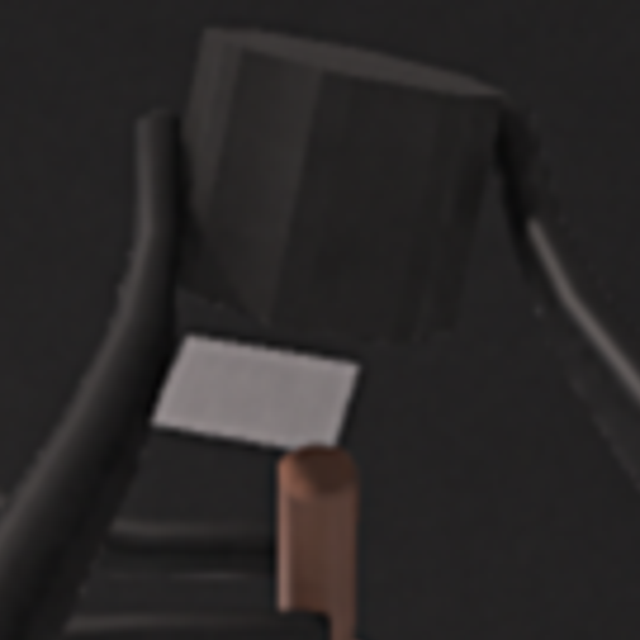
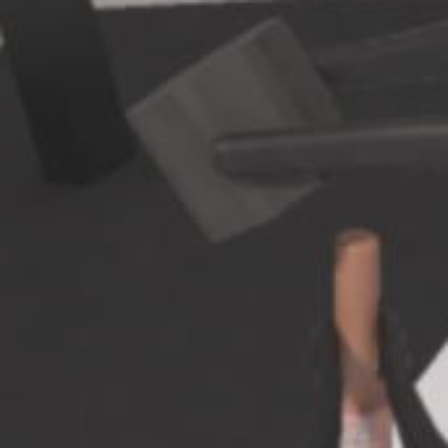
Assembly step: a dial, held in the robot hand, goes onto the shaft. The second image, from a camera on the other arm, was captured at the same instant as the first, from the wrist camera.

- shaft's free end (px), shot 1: [318, 469]
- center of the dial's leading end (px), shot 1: [304, 297]
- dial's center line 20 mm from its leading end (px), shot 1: [348, 86]
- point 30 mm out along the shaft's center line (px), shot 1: [319, 212]
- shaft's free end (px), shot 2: [356, 237]
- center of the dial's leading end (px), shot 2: [281, 190]
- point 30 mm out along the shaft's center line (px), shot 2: [358, 56]
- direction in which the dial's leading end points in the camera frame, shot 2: [0.52, 0.81, 0.26]
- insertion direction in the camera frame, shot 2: [0.02, 0.88, 0.48]
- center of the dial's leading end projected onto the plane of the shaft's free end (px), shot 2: [283, 246]
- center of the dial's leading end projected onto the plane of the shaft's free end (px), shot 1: [304, 373]

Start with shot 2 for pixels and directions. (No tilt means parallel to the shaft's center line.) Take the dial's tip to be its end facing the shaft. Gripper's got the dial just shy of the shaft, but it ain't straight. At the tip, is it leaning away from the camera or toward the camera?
Toward

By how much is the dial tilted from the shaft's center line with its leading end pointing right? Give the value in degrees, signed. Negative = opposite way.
31

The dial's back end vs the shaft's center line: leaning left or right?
left

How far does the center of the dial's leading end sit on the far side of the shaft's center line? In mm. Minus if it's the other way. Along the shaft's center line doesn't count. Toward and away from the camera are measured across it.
-2.6

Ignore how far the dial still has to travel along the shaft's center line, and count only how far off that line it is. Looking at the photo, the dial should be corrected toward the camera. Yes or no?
No

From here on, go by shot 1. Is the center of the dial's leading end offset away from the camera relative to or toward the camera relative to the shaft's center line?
away
